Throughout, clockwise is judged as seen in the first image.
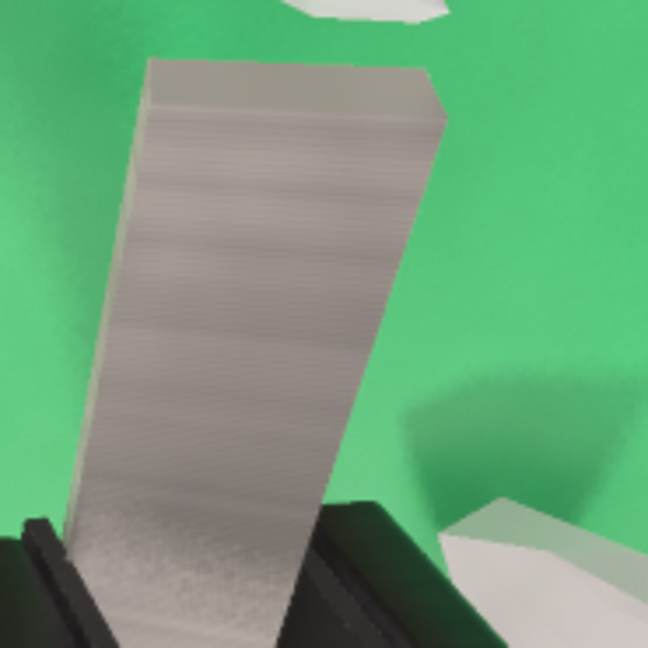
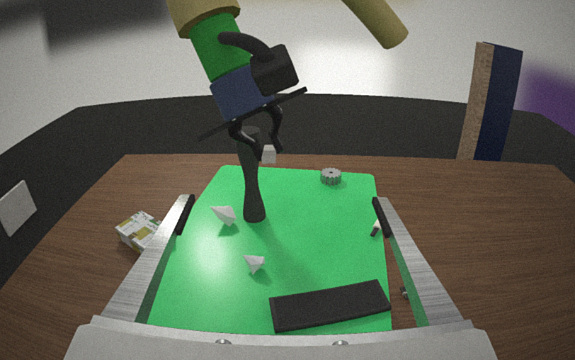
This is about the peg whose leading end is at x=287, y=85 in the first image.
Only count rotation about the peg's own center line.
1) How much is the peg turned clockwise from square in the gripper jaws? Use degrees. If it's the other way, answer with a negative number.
22

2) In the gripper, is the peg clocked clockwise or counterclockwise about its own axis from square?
Clockwise

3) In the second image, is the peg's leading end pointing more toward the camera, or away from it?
Toward
